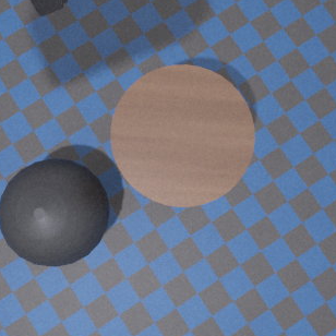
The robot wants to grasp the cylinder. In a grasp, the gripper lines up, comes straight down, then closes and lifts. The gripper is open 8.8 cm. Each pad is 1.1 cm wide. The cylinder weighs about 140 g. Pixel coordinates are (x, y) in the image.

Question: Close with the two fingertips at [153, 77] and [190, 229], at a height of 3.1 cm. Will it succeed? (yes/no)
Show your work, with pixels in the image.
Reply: Way in: clear.
The fingers overlap it by 4.6 cm from their tips.
Width at the pads: 6.1 cm
Once gripped, the pads press on it head-on.
Weight: about 140 g
Center of mass: [175, 148], 0.3 cm horizontally from the middle of where it's gripped
The pads can hold that.
Answer: yes
